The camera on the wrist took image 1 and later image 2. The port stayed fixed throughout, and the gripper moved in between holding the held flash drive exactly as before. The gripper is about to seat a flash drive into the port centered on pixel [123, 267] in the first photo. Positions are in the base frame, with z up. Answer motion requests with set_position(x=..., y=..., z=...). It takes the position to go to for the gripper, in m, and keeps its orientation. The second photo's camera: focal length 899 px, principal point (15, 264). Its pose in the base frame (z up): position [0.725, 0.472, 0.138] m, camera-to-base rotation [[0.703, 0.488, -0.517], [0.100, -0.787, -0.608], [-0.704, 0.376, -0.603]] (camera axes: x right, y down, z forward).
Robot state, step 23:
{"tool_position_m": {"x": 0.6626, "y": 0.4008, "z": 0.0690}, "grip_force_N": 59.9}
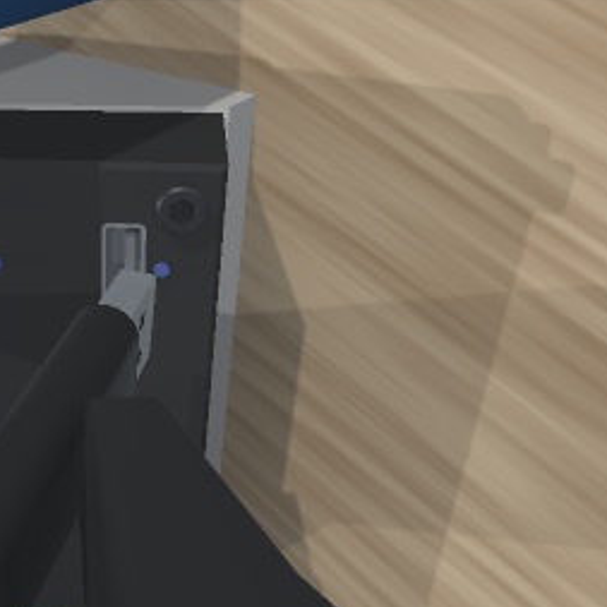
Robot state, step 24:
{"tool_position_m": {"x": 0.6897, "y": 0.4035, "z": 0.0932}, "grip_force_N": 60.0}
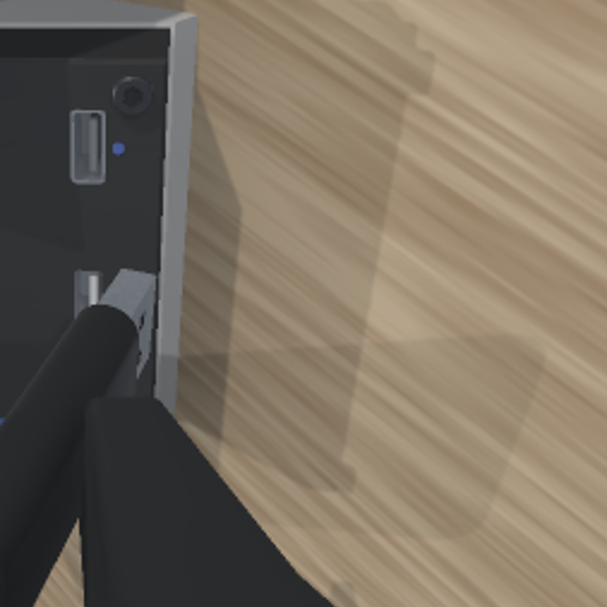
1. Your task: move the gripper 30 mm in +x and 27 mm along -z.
set_position(x=0.7197, y=0.4035, z=0.0662)
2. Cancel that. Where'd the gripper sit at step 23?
{"x": 0.6626, "y": 0.4008, "z": 0.0690}
